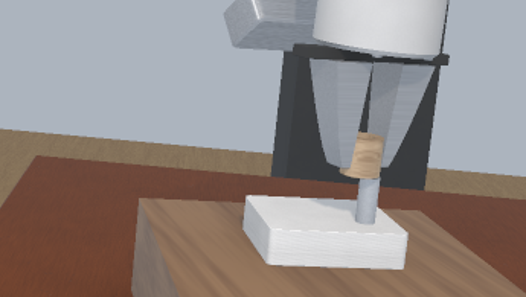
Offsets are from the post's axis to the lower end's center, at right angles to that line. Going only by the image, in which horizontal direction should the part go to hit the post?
Rightward

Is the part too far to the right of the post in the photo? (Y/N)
N

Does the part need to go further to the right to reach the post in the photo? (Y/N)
Y
